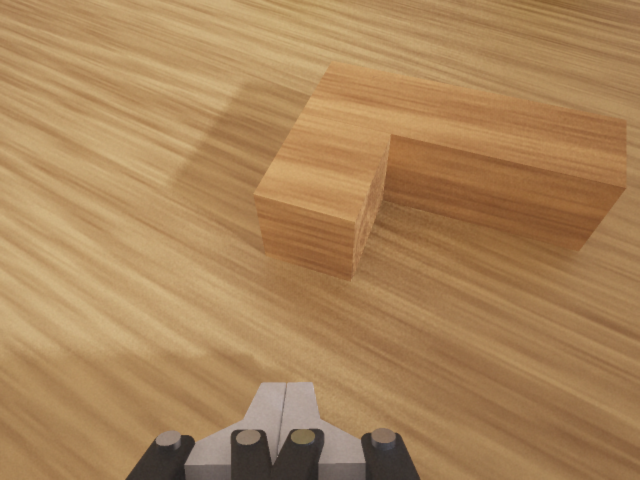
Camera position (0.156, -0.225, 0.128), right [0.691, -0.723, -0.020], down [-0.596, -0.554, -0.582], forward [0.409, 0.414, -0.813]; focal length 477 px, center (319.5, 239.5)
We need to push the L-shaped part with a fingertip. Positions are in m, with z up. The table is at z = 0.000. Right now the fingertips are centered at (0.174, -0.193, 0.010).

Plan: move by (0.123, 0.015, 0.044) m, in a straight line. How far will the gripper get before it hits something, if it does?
All the way

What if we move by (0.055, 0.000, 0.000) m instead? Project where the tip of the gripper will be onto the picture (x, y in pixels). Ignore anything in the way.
(423, 266)
